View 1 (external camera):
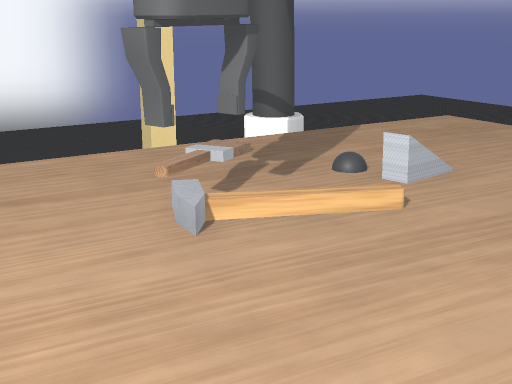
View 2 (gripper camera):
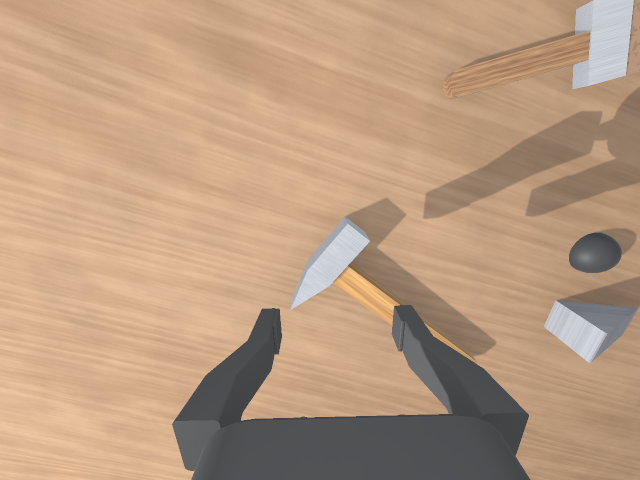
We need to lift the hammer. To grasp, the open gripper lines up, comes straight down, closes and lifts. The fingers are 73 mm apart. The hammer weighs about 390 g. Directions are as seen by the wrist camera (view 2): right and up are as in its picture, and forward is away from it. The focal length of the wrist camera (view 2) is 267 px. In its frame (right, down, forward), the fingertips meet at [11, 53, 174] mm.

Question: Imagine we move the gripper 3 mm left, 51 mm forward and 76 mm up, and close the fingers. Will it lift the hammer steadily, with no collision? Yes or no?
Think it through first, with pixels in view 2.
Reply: Open fingertips: [286, 214] and [372, 212]
Their height above the table: 12 mm
Way in: clear.
The fingers overlap it by 12 mm from their tips.
They meet a corner or a slope.
That's too steep for friction to hold.
Answer: No
